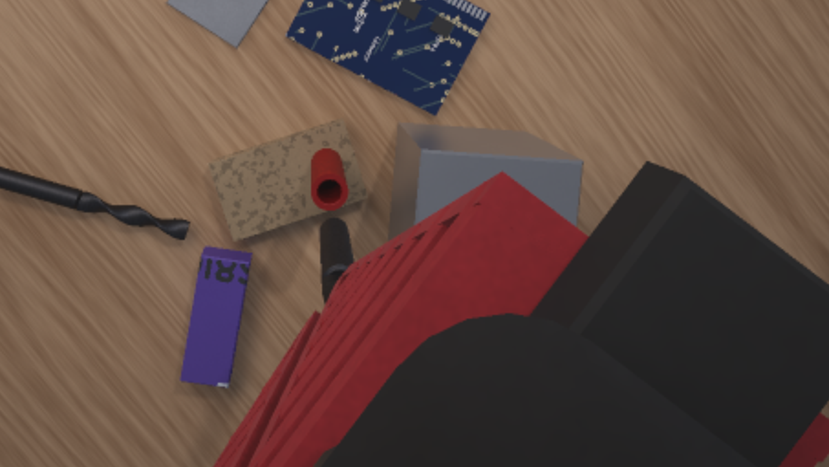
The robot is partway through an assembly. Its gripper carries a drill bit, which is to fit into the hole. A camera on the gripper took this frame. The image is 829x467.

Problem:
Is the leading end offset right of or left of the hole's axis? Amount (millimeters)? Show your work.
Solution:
Leading end at (333, 231), hole at (329, 192)
Gap along the axis ≈ 36.7 mm
Pushed straight in, it lands at (329, 192)
Its miss has a component of 0.1 px left
Scale that way ≈ 3.27 px/mm
Offset = 0.1 / 3.27 = 0.0 mm
Answer: 0.0 mm

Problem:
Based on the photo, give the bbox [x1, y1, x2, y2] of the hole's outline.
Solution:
[317, 180, 341, 204]

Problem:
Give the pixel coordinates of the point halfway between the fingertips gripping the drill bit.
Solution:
(342, 309)

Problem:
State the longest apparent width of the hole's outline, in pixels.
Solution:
25 px

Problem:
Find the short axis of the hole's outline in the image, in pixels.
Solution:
24 px

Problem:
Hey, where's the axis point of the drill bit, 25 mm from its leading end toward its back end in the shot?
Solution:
(338, 268)

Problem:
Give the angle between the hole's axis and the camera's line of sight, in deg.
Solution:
15 degrees

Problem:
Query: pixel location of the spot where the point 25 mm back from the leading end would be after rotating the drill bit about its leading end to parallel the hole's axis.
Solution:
(337, 269)
